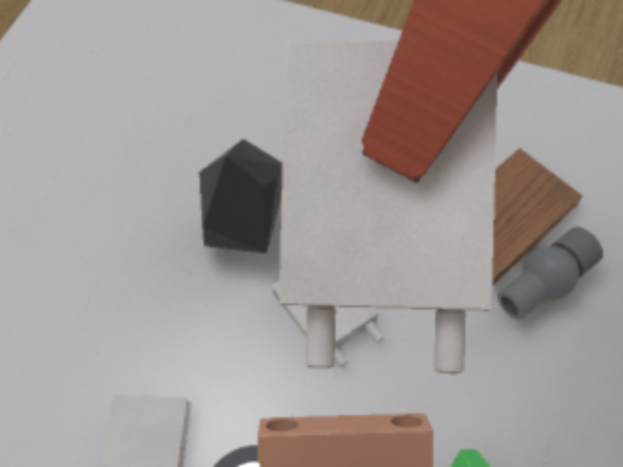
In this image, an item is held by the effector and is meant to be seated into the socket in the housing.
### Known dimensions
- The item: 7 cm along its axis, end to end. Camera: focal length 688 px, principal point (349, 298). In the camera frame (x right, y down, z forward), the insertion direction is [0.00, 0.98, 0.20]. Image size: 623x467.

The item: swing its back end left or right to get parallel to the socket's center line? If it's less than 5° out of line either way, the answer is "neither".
neither
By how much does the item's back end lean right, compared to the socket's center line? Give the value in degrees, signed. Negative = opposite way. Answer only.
1
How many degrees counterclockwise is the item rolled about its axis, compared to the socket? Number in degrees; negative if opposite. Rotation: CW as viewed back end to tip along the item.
-12
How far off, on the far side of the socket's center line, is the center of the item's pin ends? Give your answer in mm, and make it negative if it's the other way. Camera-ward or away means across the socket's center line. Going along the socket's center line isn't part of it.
-2.3
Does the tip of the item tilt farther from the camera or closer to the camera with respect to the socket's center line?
closer
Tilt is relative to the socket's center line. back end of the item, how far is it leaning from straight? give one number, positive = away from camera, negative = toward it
+11°
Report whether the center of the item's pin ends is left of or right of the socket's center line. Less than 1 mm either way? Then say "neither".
right
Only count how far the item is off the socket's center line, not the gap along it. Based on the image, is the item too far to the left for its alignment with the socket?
No
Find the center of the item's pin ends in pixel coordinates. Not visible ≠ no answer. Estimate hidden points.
(383, 369)
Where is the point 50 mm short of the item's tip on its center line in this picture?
(389, 139)
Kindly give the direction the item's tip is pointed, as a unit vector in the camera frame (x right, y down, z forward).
[-0.03, 1.00, 0.00]
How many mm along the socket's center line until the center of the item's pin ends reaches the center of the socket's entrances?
13.3 mm
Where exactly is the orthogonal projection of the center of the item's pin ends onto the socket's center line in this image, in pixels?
(344, 366)
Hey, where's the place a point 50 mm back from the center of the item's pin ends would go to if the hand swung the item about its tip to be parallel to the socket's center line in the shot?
(385, 133)
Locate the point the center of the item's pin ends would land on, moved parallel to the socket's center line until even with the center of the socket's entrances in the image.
(383, 427)
